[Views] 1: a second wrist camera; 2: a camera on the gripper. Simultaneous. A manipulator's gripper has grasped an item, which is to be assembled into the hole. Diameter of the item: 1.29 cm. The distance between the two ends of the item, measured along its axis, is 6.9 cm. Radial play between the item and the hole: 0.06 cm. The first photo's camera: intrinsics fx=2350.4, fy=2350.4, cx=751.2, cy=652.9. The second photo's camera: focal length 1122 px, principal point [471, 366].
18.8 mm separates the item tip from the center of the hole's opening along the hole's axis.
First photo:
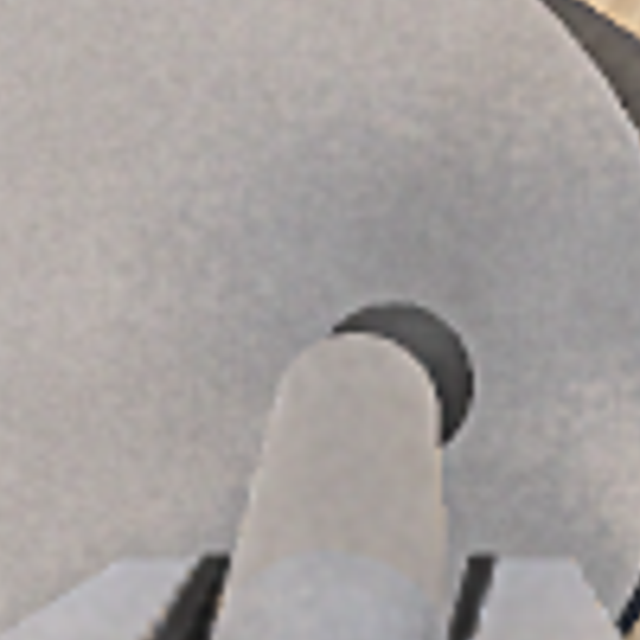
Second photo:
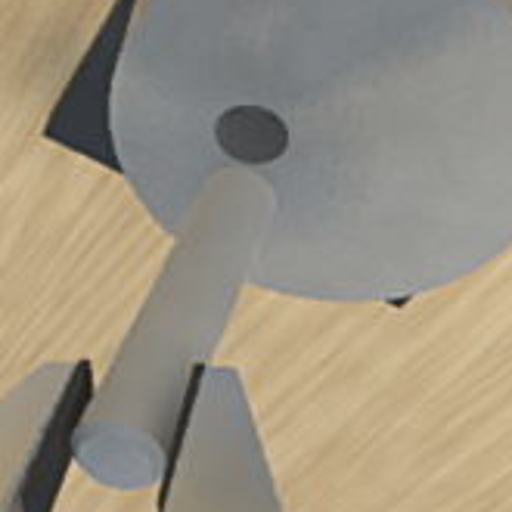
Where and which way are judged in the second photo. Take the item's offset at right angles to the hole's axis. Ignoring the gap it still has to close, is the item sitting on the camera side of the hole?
Yes
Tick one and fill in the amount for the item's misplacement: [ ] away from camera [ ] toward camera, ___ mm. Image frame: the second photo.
Toward camera, 1.6 mm
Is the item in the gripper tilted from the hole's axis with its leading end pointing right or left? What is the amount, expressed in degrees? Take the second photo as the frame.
right, 9°
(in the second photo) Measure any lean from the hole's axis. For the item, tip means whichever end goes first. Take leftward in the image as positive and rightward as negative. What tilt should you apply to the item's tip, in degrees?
9°
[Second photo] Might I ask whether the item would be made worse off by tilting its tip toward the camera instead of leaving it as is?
No
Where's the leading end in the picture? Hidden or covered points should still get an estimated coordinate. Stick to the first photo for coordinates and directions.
[357, 409]
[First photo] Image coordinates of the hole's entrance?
[394, 382]
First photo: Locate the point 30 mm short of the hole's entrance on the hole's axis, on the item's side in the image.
[334, 395]
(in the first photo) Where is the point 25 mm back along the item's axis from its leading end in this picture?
[350, 481]
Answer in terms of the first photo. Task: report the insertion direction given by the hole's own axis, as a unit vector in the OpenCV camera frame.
[0.00, -0.15, 0.99]
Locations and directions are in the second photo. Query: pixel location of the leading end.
[242, 193]
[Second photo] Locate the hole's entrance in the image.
[251, 135]
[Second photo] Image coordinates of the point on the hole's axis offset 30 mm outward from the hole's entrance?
[235, 242]
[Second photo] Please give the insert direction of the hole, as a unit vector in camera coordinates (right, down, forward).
[-0.03, -0.76, 0.65]
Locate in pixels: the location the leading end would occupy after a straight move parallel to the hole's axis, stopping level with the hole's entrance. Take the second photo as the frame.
[252, 128]
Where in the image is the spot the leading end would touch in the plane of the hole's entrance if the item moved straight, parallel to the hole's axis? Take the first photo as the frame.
[392, 399]
